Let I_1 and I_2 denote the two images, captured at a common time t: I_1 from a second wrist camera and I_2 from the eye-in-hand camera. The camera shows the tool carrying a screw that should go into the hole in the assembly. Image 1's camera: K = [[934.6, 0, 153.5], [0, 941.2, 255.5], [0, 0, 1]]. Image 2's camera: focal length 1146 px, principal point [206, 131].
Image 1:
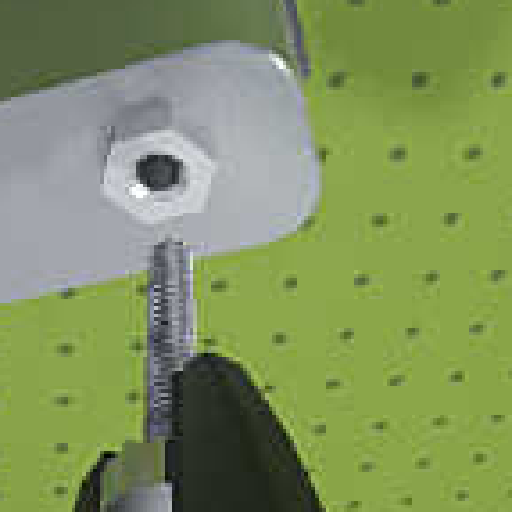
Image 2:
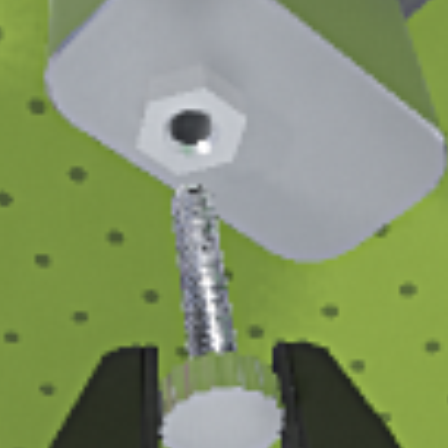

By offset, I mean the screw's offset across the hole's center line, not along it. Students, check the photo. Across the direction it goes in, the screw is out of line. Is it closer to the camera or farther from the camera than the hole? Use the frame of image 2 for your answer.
Closer
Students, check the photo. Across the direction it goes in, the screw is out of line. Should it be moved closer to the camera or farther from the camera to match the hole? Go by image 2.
Farther
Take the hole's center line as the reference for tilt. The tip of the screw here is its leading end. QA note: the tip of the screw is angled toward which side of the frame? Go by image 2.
Left
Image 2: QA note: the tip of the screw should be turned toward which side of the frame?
Right
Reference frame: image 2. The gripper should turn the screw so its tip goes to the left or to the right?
So the tip goes to the right.
